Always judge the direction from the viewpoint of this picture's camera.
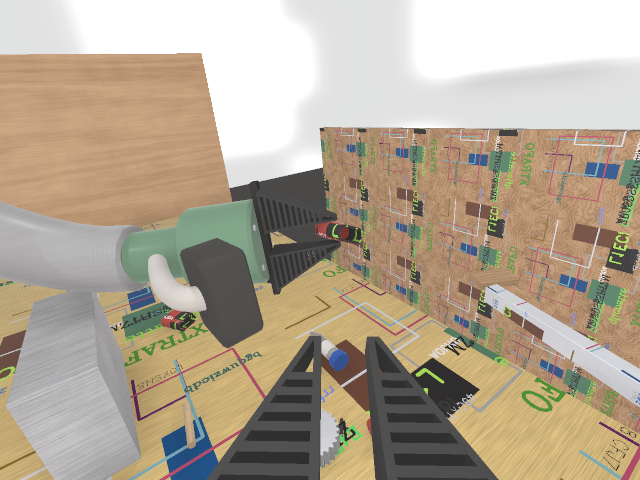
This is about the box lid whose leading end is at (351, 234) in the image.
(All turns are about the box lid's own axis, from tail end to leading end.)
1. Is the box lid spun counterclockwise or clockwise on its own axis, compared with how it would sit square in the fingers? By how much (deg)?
clockwise, 27.2 degrees
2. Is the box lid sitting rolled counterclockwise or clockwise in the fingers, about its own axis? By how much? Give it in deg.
clockwise, 27.2 degrees
